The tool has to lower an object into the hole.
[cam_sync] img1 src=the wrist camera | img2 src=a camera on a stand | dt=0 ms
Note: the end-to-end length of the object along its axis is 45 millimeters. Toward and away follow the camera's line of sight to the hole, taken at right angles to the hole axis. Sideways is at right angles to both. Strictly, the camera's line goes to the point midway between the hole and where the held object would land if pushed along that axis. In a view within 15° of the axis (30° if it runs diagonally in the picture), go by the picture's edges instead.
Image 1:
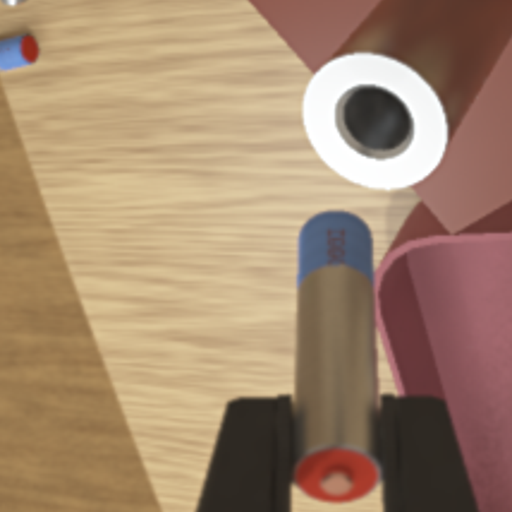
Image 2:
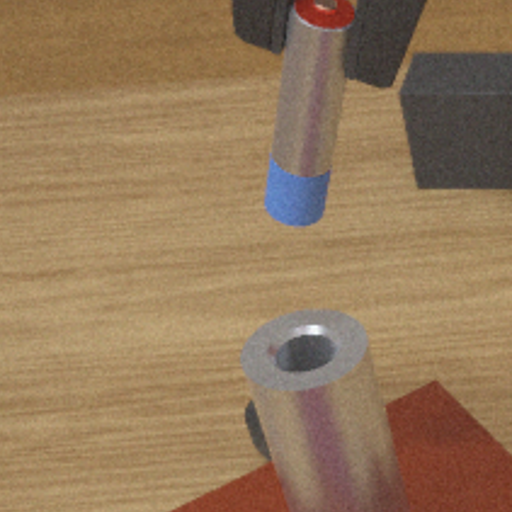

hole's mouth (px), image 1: (373, 122)
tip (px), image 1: (335, 238)
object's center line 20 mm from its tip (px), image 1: (336, 334)
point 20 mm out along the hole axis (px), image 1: (331, 182)
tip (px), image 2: (294, 207)
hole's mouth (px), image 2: (304, 348)
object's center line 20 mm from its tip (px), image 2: (307, 123)
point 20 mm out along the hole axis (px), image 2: (281, 267)
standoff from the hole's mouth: 33.9 mm
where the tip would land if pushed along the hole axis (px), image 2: (332, 349)
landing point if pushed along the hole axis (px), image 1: (407, 128)
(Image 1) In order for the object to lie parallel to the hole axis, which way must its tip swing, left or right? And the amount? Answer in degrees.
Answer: 20 degrees right
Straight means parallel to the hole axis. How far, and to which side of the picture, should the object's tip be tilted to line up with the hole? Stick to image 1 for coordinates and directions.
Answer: 20° to the right
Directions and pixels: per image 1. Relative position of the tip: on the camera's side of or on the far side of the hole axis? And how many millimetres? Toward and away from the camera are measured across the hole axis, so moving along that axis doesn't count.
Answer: 2.8 mm to the camera's side
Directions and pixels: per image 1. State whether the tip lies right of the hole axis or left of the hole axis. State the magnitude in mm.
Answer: 5.1 mm right
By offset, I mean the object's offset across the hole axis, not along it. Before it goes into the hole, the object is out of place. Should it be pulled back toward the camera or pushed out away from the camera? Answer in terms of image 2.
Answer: Pushed out
